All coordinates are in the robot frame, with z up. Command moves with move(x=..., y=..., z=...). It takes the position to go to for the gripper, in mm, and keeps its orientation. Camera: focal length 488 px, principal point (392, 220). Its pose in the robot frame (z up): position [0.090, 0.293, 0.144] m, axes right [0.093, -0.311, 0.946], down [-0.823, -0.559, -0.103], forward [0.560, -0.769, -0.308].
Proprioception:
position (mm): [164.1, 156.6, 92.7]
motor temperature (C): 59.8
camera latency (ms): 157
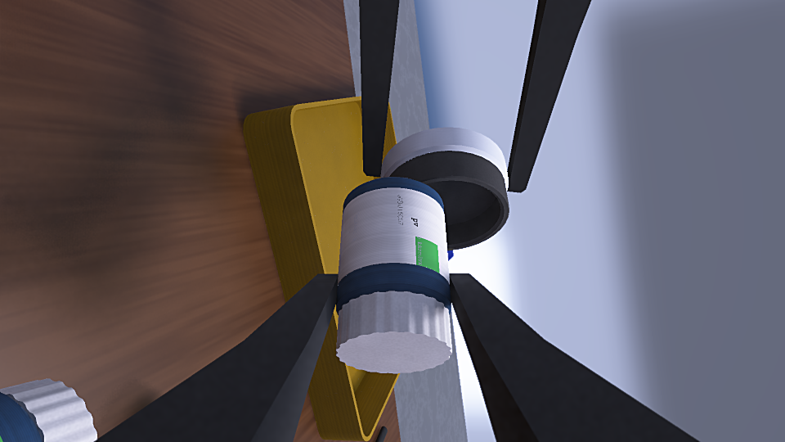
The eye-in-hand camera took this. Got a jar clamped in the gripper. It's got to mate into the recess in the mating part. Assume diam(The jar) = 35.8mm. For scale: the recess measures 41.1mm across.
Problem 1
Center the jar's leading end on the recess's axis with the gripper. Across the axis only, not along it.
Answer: move(x=165.7, y=140.2, z=108.4)

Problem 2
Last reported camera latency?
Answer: 157 ms
